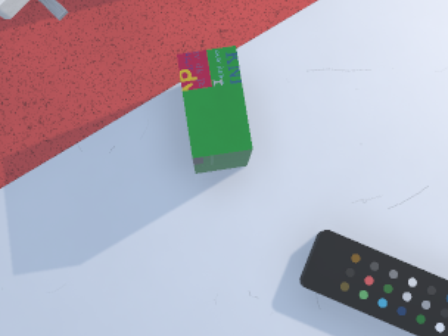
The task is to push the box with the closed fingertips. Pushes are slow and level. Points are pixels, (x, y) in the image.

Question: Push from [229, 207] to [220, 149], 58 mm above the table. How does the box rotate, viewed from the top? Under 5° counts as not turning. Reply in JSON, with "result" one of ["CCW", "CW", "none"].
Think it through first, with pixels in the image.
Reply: In the image, it goes mostly up.
The center of mass is at [214, 114].
The push's line passes through the center of mass.
Pushing up, through the center of mass, slides it with almost no turn.
Answer: {"result": "none"}
